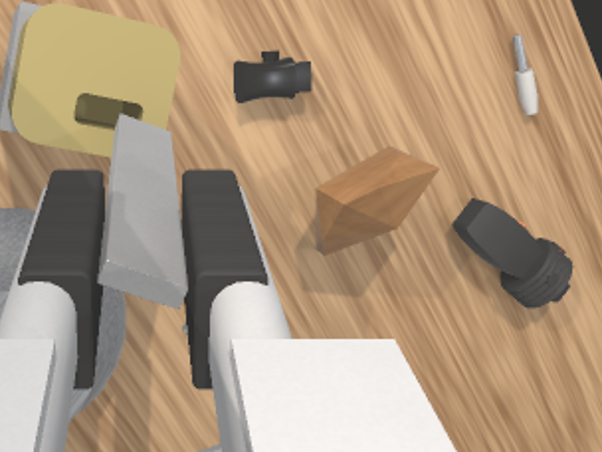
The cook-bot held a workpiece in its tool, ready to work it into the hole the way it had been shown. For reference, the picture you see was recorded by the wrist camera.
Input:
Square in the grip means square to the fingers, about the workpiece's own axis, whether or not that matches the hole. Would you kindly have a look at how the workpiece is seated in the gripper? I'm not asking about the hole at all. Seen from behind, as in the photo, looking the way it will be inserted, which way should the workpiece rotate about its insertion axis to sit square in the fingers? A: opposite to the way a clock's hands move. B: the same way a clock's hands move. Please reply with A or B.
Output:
A

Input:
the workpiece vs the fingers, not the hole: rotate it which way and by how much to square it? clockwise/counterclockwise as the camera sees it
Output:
counterclockwise, 21.0°

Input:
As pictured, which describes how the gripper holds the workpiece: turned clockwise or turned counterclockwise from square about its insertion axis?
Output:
It's held turned clockwise from square.

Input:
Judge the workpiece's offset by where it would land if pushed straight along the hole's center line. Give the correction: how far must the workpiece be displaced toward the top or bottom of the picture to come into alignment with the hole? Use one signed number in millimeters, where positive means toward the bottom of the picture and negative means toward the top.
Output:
-5 mm

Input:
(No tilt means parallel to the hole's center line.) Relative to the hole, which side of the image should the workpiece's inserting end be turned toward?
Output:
Left

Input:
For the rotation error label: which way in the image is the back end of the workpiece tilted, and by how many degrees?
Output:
Left, 11.6°

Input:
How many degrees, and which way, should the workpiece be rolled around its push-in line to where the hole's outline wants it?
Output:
7.8° counterclockwise.

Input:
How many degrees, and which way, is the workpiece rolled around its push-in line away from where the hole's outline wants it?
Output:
7.8° clockwise.

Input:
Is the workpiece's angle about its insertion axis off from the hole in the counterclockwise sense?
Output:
No.

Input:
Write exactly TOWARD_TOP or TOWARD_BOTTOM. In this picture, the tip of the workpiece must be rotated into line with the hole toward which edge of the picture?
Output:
TOWARD_BOTTOM

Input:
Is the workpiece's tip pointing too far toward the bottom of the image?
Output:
No

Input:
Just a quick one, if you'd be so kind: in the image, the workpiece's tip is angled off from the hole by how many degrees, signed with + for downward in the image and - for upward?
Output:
-12.8°

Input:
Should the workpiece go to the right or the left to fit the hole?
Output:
It should go to the left.
